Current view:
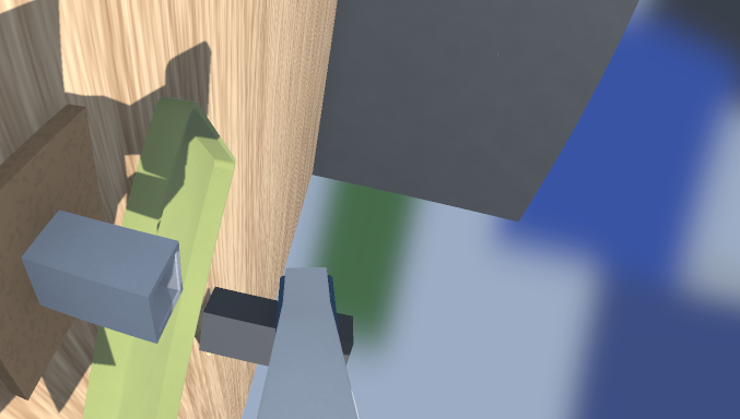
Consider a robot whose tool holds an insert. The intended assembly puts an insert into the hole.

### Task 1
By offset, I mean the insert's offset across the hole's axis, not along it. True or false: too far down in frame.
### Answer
True

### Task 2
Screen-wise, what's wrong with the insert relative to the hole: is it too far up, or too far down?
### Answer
It's too far down on the screen.

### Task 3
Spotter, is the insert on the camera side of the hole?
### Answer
No

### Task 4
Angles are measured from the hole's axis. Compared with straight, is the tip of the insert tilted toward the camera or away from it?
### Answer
The tip is tilted 4° toward the camera.

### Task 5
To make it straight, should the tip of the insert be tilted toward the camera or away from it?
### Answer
The tip should be tilted 4° away from the camera.

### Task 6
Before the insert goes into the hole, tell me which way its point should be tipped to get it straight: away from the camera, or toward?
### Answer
Away
